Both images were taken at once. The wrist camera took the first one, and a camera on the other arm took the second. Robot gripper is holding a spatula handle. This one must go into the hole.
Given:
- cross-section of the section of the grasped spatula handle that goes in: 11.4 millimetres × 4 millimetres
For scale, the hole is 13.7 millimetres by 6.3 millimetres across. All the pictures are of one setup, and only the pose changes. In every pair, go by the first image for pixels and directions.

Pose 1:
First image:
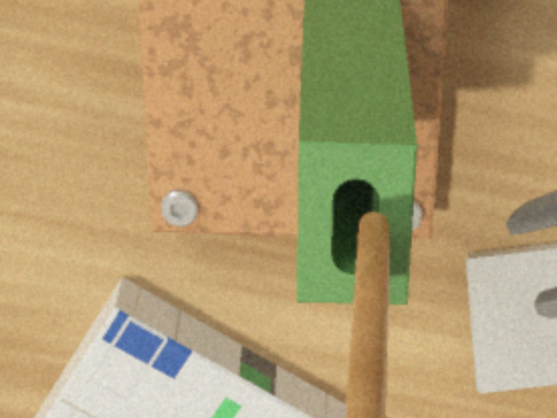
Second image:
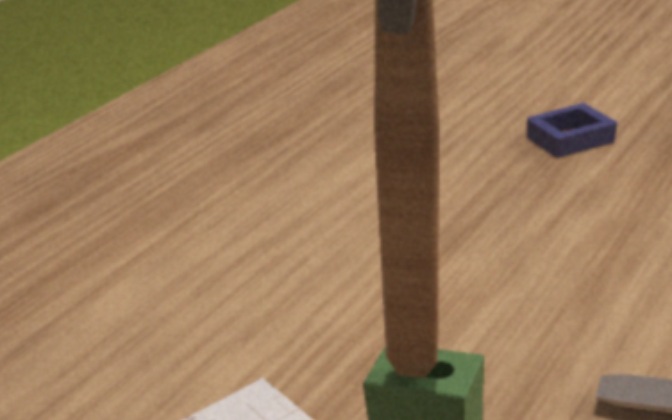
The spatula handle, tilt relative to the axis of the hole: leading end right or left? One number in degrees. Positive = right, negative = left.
2.6
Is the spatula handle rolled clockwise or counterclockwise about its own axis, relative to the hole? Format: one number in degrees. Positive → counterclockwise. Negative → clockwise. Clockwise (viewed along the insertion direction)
3.3
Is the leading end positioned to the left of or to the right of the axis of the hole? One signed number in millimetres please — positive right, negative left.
3

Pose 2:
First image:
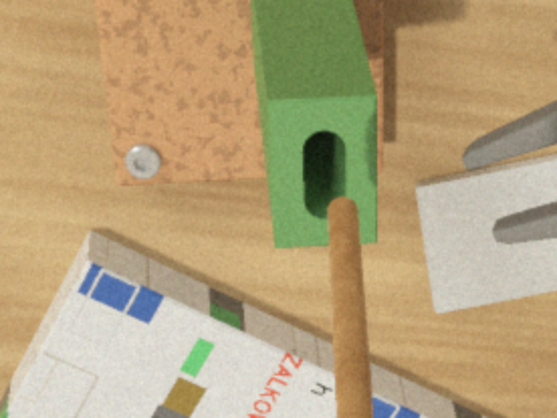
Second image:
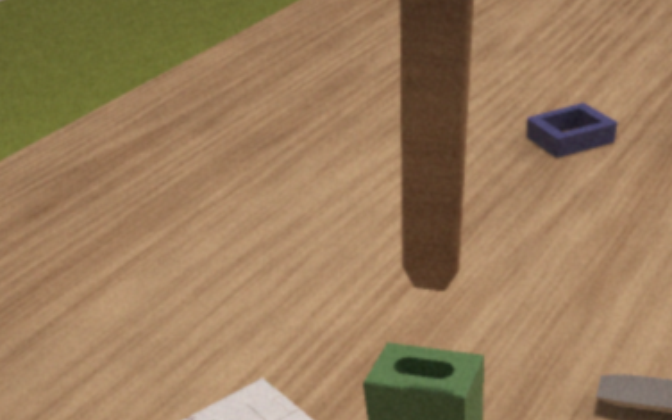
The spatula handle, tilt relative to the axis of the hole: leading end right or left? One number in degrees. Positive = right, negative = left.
3.1
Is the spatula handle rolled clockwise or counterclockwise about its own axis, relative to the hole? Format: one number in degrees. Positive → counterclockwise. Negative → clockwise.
0.6
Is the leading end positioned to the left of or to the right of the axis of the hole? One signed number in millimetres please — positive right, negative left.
1
